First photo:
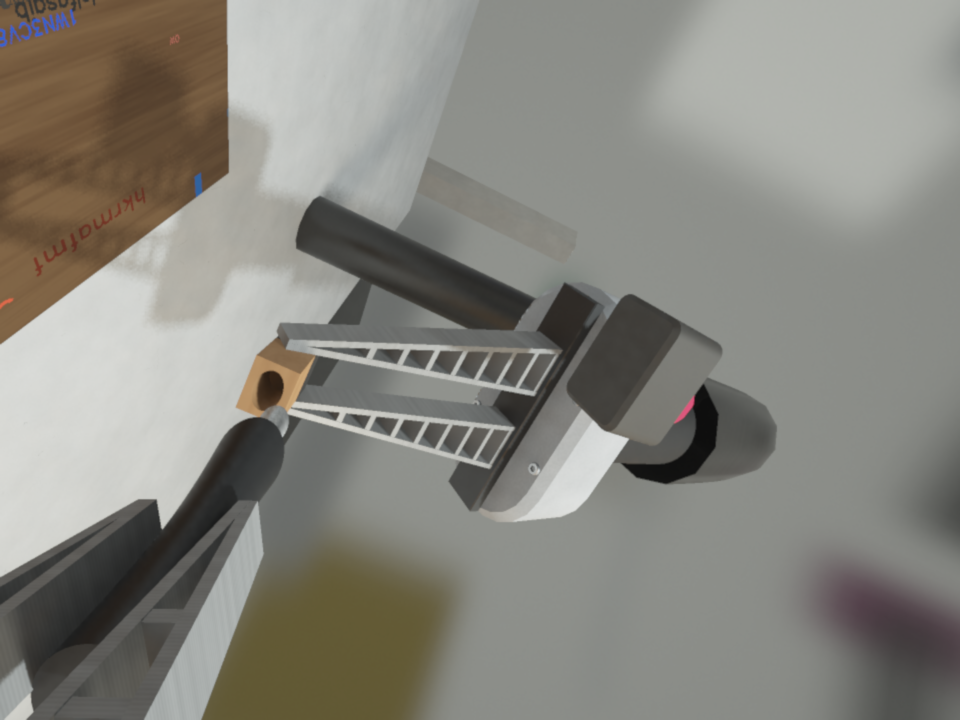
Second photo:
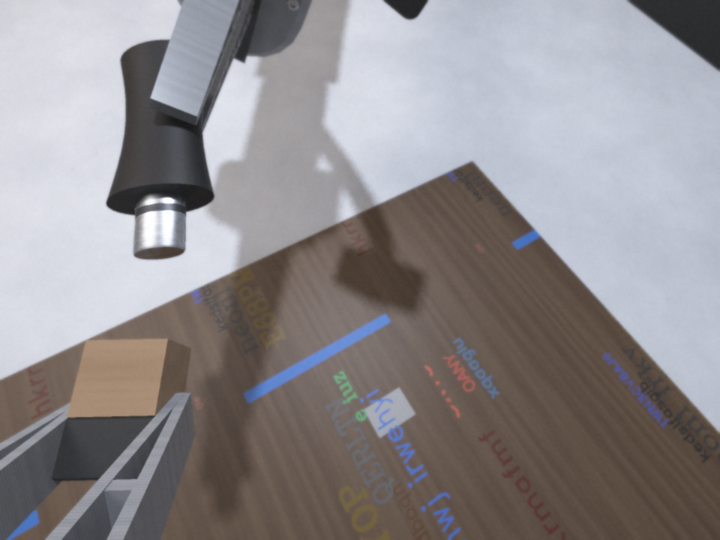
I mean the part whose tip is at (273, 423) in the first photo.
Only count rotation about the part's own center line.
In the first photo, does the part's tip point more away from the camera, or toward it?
Away
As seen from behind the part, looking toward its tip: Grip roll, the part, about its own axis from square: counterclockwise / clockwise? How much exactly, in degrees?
Clockwise, 29°
